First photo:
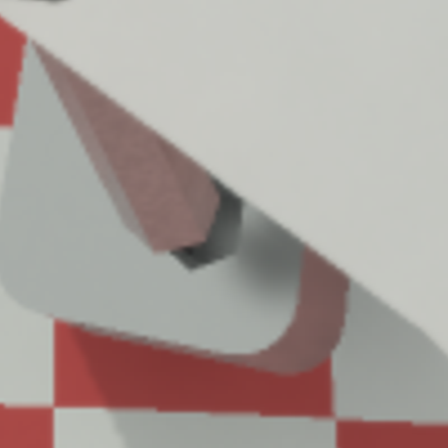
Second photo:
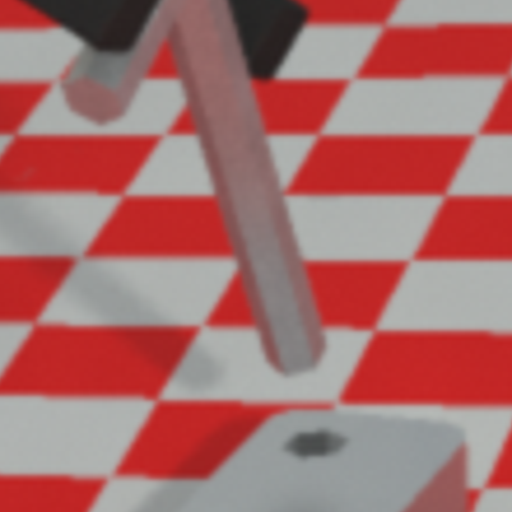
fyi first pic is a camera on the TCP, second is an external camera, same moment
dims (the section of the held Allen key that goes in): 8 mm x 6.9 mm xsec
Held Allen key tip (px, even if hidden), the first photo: [173, 215]
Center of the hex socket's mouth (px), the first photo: [197, 219]
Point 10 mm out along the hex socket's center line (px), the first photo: [153, 197]
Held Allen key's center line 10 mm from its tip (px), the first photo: [136, 140]
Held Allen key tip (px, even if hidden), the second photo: [297, 356]
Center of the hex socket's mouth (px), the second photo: [315, 444]
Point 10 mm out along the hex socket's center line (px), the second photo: [311, 373]
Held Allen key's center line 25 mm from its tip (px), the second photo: [257, 222]
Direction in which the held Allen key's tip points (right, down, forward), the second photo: [0.33, 0.54, 0.77]
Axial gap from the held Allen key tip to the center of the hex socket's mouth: 11.5 mm
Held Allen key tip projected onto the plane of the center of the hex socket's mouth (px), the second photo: [302, 437]
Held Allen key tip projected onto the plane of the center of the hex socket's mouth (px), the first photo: [223, 240]
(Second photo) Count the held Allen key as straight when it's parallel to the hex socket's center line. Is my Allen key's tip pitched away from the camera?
Yes.
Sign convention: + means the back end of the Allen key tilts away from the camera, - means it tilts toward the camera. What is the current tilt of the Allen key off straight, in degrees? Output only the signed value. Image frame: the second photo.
-23
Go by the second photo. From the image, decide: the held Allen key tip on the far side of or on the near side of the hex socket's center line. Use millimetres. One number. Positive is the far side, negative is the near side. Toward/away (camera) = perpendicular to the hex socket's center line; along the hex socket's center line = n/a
2.2
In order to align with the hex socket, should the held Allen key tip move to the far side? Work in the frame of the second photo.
No
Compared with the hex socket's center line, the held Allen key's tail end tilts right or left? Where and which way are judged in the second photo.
Left
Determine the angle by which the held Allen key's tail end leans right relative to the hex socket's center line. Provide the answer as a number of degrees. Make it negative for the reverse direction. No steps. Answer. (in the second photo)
-9
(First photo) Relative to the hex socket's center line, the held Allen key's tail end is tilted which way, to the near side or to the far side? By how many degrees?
8° to the far side
